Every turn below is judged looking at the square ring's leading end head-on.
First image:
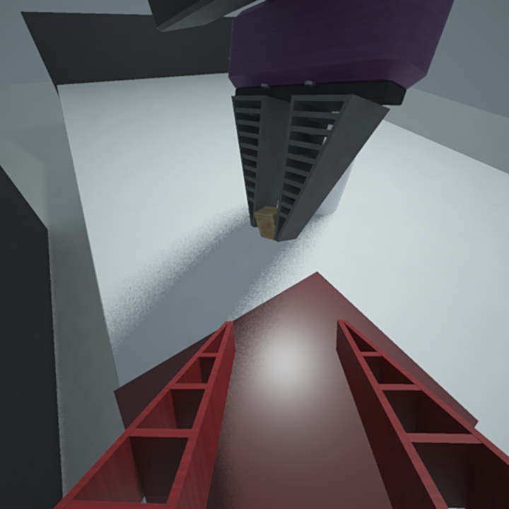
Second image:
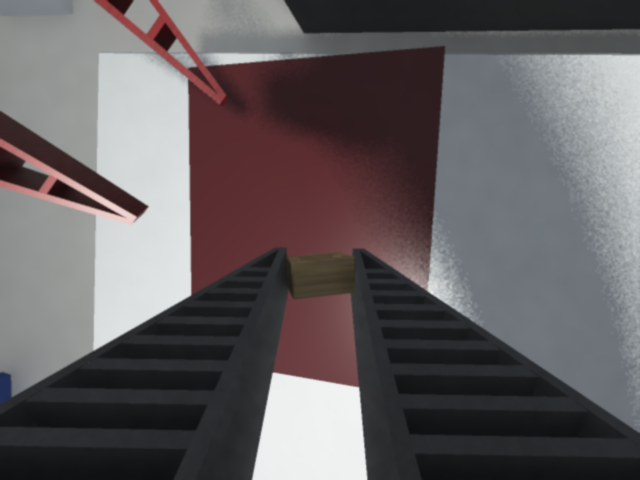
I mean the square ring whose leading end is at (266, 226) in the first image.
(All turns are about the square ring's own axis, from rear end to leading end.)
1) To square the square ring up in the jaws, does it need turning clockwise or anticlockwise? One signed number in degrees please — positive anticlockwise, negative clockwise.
-13
